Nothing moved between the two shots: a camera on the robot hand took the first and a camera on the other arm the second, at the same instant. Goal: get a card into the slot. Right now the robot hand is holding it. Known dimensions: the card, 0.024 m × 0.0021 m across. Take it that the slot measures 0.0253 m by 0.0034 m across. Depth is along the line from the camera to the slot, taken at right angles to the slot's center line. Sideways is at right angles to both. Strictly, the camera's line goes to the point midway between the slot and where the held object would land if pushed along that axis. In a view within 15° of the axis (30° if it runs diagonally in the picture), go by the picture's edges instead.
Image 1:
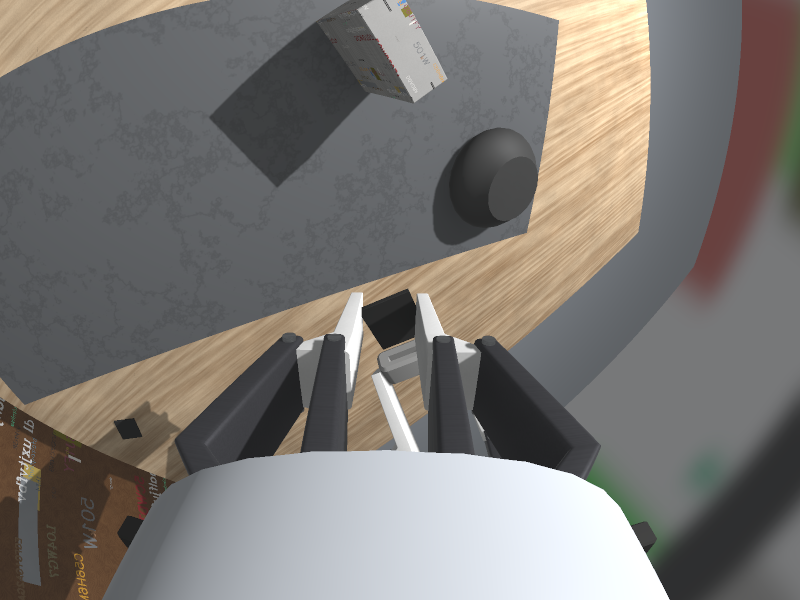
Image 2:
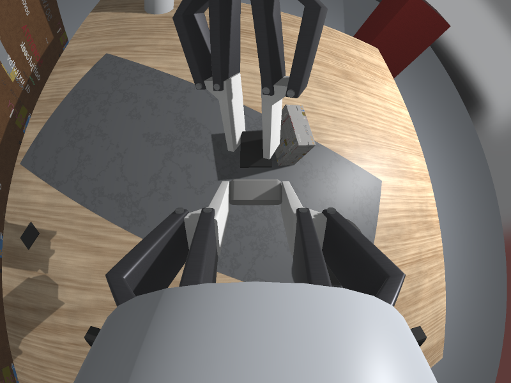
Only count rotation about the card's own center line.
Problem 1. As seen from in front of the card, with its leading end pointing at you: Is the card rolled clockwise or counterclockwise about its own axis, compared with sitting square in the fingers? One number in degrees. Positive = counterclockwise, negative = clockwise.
-13

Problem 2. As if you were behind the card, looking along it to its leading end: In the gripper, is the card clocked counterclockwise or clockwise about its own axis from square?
counterclockwise

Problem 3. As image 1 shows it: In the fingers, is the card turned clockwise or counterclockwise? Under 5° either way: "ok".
counterclockwise

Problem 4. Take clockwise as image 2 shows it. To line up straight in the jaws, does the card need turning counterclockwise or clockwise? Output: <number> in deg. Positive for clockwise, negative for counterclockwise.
-13
